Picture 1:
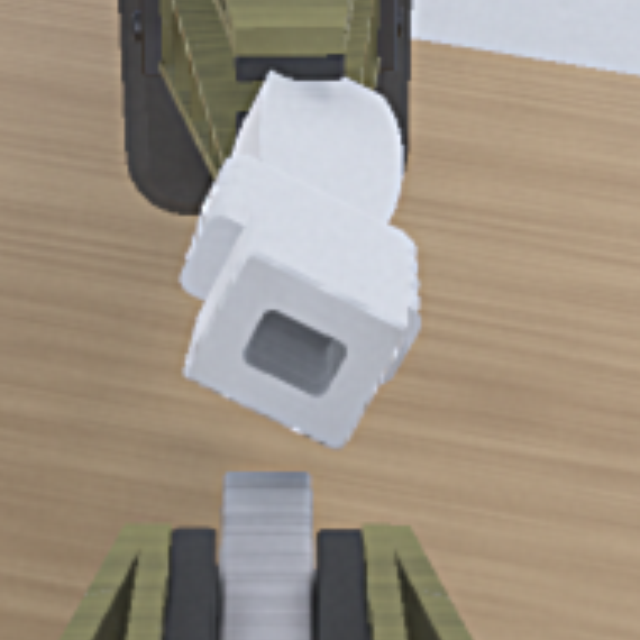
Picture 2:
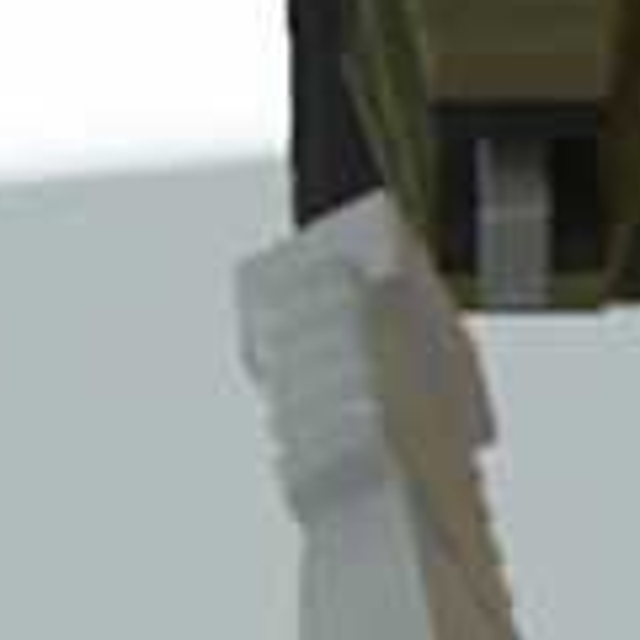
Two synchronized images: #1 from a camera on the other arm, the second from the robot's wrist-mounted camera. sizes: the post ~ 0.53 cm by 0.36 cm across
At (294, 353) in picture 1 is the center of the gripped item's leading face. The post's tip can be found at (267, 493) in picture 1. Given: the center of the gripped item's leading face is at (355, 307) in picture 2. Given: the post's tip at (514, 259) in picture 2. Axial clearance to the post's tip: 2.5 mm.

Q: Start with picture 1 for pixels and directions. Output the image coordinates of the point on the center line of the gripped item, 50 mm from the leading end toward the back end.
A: (319, 143)
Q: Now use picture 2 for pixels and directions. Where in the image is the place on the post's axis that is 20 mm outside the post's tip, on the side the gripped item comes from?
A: (515, 433)
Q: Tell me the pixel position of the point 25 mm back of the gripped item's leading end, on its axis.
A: (402, 568)
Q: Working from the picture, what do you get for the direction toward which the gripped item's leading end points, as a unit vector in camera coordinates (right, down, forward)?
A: [-0.10, -0.51, 0.85]
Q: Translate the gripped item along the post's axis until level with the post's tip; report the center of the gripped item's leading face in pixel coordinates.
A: (357, 288)
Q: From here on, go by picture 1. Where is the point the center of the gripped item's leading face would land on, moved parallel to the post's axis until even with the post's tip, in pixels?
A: (295, 373)
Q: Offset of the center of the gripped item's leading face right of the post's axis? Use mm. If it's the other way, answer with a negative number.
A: 1.7
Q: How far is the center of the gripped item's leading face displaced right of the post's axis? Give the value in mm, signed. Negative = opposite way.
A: 1.7
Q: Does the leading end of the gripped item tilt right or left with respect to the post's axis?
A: Left
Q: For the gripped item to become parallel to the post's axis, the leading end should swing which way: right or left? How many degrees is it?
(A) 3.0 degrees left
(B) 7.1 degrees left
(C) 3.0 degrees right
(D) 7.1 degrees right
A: C
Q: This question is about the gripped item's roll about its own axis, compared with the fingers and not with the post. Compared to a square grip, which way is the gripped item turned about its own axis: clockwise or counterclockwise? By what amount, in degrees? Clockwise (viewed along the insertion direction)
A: Counterclockwise, 26.8 degrees
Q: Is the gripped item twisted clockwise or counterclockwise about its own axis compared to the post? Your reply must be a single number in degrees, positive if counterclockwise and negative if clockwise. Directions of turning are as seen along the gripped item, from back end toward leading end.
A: 26.1
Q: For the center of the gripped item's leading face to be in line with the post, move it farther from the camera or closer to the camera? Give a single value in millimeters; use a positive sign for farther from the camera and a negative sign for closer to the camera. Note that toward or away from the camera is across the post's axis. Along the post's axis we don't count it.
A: 8.2
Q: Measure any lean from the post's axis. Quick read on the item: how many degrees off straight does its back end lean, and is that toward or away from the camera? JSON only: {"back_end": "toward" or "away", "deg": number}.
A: {"back_end": "away", "deg": 7.4}
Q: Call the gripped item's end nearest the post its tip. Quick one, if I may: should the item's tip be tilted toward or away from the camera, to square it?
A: Away
